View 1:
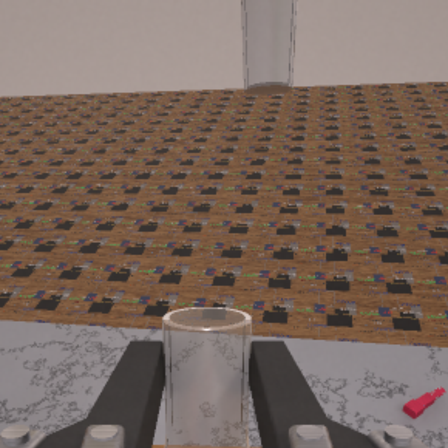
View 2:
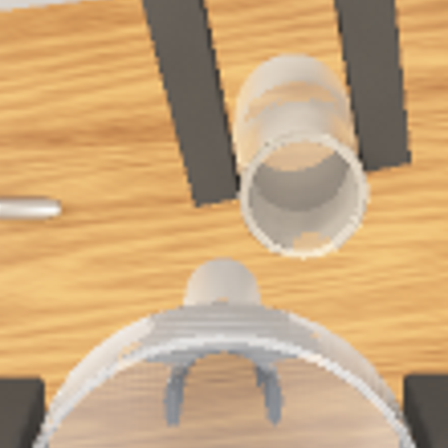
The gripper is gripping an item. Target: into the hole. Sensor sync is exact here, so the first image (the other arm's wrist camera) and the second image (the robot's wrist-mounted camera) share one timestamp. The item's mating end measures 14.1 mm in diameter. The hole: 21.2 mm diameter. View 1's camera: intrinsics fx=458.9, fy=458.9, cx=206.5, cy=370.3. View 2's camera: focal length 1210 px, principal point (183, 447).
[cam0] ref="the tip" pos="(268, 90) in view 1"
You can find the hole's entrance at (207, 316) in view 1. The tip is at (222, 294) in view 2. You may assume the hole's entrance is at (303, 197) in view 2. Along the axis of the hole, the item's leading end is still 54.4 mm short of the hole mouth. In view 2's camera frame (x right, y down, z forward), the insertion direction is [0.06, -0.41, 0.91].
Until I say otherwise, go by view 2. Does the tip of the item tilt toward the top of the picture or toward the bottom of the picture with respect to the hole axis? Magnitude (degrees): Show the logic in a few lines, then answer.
Tip at (222, 294)
50 mm back along its center line: (223, 415)
If it were straight, that would be at (209, 422)
The difference has a component of 7.6 px toward the top of the picture
At about 7.94 px/mm, that's 7.6 / 7.94 = 1.0 mm
Its tail end leans asin(1.0 / 50) = 1° that way, so its tip points toward the bottom of the picture
Answer: down, 1°
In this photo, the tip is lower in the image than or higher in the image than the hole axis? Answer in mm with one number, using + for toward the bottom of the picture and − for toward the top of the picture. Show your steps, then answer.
Tip at (222, 294), hole at (303, 197)
Gap along the axis ≈ 54.4 mm
Pushed straight in, it lands at (230, 210)
Its miss has a component of 14.8 px toward the bottom of the picture
Scale that way ≈ 5.13 px/mm
Offset = 14.8 / 5.13 = 2.9 mm
Answer: 2.9
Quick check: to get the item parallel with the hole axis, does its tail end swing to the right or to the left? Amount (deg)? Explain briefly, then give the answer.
Tip at (222, 294)
50 mm back along its center line: (223, 415)
If it were straight, that would be at (209, 422)
The difference has a component of 13.8 px to the right
At about 8.63 px/mm, that's 13.8 / 8.63 = 1.6 mm
Its tail end leans asin(1.6 / 50) = 2° that way, so its tip points to the left
Answer: left, 2°
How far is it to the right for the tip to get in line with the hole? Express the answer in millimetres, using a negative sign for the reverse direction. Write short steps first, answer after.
Tip at (222, 294), hole at (303, 197)
Gap along the axis ≈ 54.4 mm
Pushed straight in, it lands at (230, 210)
Its miss has a component of 72.4 px to the left
Scale that way ≈ 5.18 px/mm
Offset = 72.4 / 5.18 = 14.0 mm
Answer: 14.0
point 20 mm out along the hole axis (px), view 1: (207, 242)
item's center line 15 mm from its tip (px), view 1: (269, 12)
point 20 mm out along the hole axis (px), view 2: (306, 222)
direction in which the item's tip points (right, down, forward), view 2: [0.03, -0.40, 0.92]
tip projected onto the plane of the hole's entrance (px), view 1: (258, 317)
